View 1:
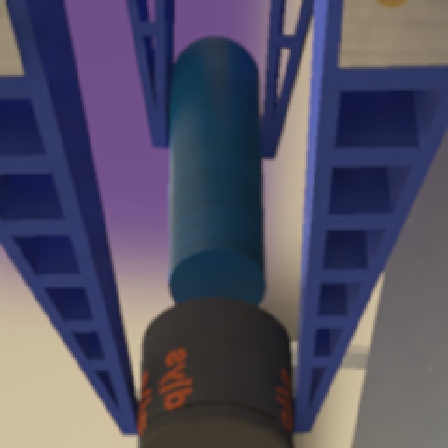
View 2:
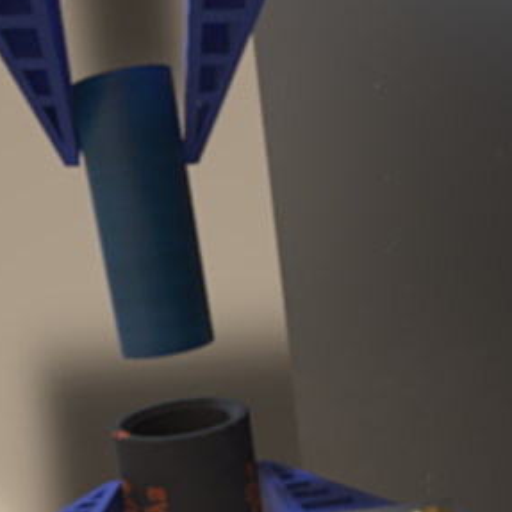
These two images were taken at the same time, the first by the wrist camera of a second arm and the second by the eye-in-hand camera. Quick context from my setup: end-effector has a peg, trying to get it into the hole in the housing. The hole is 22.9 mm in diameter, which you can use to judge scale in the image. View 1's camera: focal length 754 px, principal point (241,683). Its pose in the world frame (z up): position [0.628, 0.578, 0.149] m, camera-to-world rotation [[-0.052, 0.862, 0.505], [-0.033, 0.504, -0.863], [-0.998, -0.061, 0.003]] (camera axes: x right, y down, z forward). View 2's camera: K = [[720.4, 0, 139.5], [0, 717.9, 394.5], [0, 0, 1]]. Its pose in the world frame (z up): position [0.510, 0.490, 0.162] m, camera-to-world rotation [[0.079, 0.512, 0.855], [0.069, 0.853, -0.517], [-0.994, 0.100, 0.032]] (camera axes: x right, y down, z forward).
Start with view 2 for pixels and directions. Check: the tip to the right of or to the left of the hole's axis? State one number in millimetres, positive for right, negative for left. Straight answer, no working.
0
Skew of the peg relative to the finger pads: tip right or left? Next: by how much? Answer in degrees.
9 deg right
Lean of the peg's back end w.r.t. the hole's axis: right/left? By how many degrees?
1 deg left
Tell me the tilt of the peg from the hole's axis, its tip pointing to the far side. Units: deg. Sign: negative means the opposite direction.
0
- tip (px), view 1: (217,288)
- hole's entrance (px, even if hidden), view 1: (217,350)
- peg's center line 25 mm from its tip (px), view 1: (216,190)
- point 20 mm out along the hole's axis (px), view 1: (217,267)
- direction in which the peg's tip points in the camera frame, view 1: [0.01, 0.97, -0.24]
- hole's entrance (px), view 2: (179,416)
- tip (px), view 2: (167,346)
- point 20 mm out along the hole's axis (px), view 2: (164,327)
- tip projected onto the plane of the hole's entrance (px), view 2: (178,415)
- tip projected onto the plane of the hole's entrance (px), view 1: (217,353)
